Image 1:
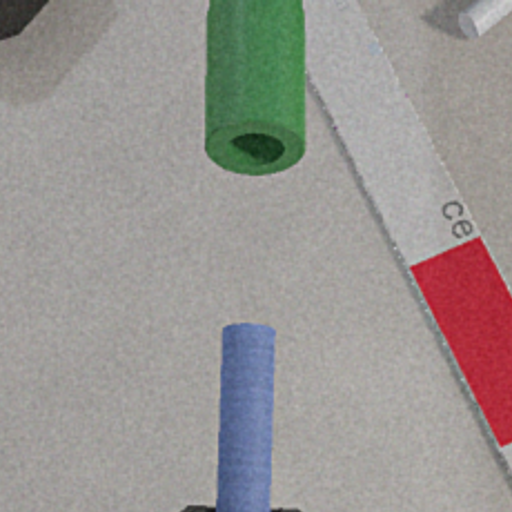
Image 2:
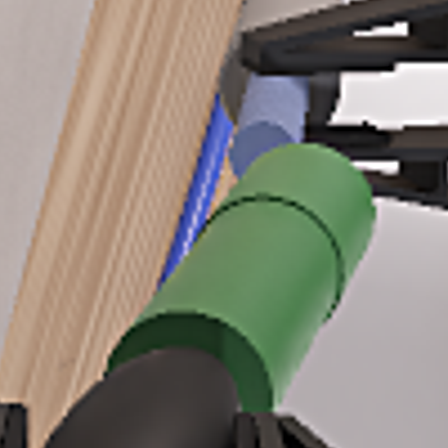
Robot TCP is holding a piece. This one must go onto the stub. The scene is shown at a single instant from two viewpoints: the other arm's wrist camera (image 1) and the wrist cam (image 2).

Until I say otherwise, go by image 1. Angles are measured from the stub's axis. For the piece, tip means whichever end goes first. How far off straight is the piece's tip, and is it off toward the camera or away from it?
8°, toward the camera

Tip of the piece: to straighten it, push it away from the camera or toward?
Away

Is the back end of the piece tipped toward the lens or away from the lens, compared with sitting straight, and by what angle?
Away from the lens, 8°

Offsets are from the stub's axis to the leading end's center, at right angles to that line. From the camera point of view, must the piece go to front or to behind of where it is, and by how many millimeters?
To behind, 5.1 mm

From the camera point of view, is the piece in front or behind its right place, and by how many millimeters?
In front, 5.1 mm

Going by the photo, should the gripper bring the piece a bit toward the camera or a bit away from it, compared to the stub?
A bit away from the camera, 5.1 mm.
